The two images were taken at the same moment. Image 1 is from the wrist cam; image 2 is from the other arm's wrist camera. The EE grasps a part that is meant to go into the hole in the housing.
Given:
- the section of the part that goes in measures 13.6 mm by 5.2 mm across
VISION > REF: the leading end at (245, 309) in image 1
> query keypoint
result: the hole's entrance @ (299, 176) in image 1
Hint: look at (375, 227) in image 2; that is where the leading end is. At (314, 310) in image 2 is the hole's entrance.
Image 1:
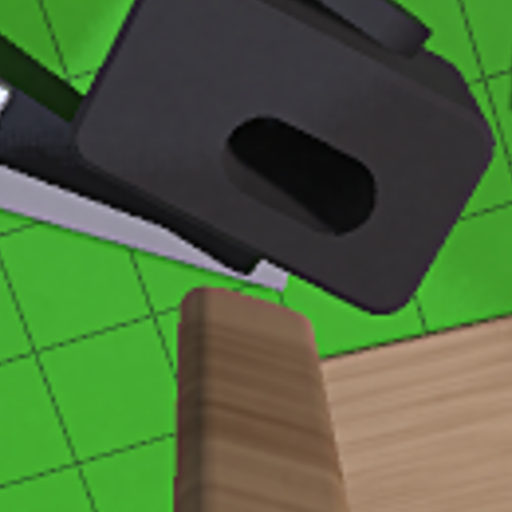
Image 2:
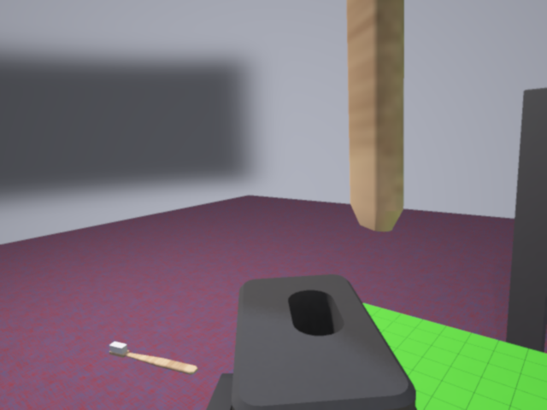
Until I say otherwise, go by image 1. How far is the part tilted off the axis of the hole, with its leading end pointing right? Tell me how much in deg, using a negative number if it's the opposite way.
-3.6

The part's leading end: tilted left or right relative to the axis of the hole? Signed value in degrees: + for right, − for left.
-3.6

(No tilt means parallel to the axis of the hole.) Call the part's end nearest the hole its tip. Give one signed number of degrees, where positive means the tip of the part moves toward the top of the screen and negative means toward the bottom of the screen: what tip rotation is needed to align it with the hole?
-1.7

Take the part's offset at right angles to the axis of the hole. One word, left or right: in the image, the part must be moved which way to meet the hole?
right

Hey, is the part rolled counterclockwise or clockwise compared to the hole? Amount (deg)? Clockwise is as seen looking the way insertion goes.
10.3° counterclockwise

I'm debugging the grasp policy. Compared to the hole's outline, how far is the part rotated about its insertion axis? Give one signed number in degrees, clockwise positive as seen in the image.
-10.3°

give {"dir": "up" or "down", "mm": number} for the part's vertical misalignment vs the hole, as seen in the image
{"dir": "down", "mm": 10.1}

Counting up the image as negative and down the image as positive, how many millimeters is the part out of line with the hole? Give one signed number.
+10.1 mm
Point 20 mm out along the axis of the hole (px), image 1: (299, 223)
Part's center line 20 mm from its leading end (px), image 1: (251, 384)
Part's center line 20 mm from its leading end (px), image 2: (374, 114)
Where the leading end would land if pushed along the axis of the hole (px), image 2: (373, 306)
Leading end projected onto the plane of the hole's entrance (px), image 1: (249, 266)

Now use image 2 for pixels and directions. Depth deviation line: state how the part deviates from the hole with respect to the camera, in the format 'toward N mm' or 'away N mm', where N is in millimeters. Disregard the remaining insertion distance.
away 2.7 mm

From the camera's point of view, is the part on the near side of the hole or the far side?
The far side.
